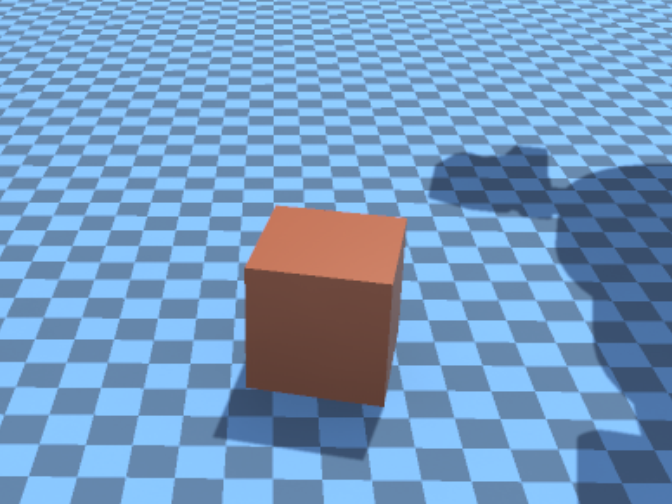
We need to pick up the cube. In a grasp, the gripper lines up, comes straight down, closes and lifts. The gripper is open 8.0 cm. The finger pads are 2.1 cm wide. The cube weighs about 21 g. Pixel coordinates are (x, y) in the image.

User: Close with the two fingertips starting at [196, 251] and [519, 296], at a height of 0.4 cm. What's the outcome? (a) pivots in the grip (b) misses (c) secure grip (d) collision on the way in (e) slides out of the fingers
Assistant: b
